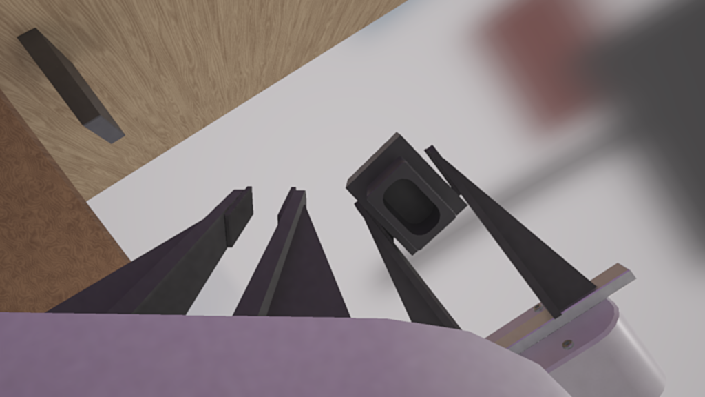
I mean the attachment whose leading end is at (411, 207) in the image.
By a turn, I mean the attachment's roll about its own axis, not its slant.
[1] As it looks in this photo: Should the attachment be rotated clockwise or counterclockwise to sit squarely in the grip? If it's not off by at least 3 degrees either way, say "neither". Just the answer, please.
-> clockwise
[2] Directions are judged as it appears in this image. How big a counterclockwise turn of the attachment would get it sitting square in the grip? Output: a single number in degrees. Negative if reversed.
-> -7
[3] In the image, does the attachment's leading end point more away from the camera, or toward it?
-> toward
